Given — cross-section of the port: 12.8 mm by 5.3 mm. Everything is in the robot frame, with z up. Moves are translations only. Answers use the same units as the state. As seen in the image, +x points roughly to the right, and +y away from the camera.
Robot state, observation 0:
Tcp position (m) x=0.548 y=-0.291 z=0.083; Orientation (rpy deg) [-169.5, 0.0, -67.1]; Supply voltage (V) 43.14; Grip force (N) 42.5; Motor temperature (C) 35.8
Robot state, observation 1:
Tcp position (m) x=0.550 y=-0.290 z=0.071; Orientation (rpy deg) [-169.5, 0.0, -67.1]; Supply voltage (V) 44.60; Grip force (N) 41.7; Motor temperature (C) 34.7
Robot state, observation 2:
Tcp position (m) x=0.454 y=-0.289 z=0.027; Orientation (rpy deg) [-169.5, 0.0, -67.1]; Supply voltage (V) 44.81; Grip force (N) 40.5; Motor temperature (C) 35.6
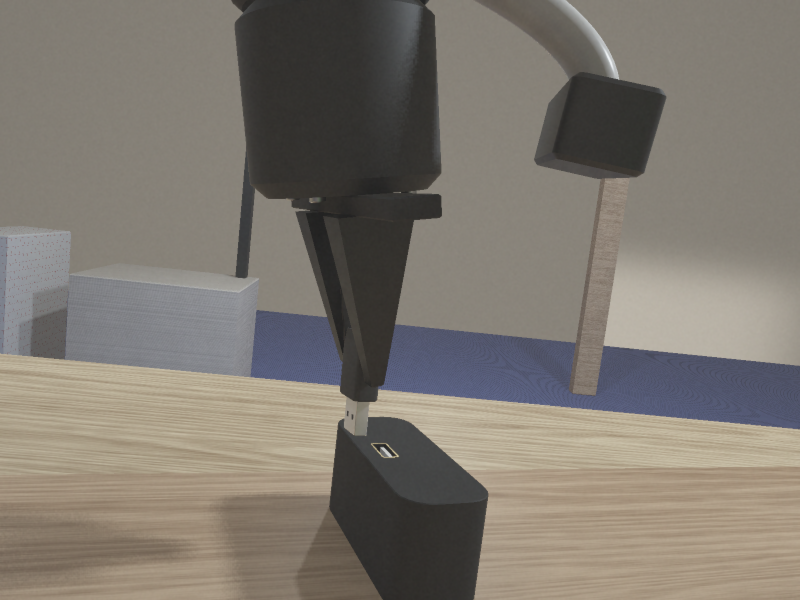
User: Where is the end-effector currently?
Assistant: x=0.454 y=-0.289 z=0.027

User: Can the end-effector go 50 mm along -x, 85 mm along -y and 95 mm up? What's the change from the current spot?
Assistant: x=-0.050 y=-0.085 z=0.095

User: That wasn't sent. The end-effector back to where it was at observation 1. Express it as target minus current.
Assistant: x=0.096 y=-0.001 z=0.044

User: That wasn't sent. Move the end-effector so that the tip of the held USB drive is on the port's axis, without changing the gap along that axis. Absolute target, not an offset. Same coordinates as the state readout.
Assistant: x=0.465 y=-0.282 z=0.027
